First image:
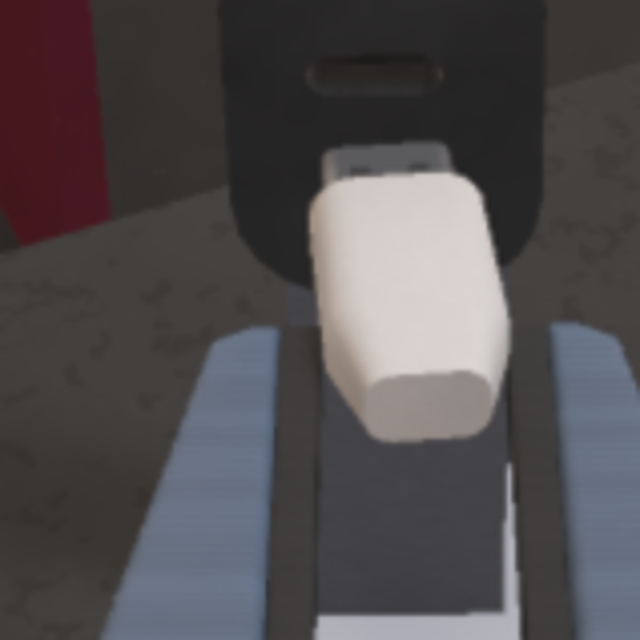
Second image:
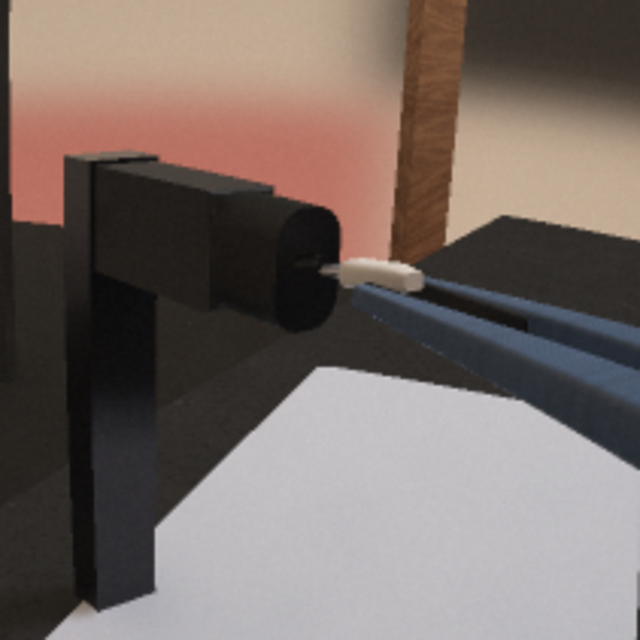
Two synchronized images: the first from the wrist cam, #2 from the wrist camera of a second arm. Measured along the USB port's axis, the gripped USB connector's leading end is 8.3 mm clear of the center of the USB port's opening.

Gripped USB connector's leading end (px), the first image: (385,159)
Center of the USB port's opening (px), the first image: (374,75)
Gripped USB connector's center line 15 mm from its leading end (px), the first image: (408,291)
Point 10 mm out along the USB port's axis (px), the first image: (374,166)
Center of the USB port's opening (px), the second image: (307,259)
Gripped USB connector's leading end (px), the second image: (331,269)
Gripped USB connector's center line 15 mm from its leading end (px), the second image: (377,276)
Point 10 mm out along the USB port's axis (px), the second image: (333,268)
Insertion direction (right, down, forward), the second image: [-0.61, -0.42, 0.67]
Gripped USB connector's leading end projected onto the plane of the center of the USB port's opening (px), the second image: (309,262)
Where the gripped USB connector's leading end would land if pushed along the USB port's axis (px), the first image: (385,84)

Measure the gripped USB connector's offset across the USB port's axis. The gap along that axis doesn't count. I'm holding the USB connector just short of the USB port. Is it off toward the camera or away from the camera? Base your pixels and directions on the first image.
It's off away from the camera.

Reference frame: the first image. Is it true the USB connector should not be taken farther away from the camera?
Yes

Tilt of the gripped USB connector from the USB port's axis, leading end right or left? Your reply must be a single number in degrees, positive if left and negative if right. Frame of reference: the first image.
+5

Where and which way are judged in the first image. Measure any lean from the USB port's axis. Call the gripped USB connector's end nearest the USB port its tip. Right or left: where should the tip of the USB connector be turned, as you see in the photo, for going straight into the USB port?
right

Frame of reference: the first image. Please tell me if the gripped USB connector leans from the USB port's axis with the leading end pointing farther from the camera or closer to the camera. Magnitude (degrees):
6 degrees farther

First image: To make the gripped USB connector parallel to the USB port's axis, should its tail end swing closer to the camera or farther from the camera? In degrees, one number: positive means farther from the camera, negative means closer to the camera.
+6

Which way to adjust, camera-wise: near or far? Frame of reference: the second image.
Near.

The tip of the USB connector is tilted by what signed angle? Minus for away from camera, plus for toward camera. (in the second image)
+3°

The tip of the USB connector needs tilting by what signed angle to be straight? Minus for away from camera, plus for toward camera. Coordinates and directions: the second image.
-3°
